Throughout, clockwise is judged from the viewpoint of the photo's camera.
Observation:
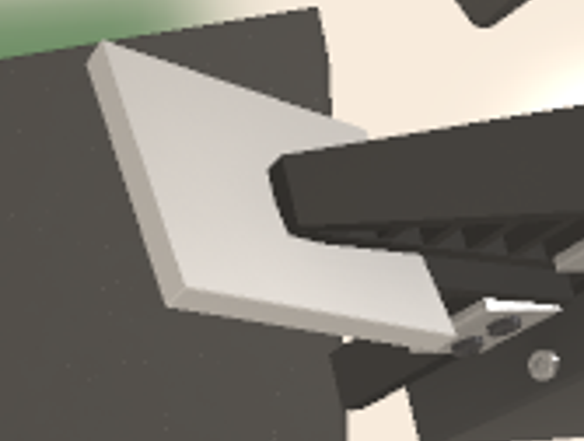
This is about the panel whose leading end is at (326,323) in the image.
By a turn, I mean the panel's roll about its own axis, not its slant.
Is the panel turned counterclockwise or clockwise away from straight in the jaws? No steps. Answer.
Clockwise
